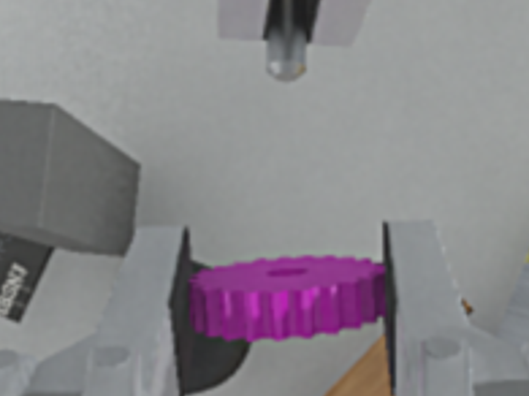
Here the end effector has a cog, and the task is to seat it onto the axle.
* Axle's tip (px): [286, 76]
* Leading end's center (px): [287, 272]
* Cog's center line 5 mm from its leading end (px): [289, 300]
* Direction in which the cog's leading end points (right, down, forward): [-0.06, -0.98, -0.19]
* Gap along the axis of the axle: 3.56 cm
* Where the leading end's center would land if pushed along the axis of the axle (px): [286, 81]
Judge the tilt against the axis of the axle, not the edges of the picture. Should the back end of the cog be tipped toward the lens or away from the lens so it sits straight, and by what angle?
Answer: Toward the lens, 26°
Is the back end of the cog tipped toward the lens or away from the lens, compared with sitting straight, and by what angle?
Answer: Away from the lens, 26°
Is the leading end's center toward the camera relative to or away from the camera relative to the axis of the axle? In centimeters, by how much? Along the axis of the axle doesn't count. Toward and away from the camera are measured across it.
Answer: Away, 0.20 cm
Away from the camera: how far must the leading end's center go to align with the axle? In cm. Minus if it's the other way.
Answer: -0.20
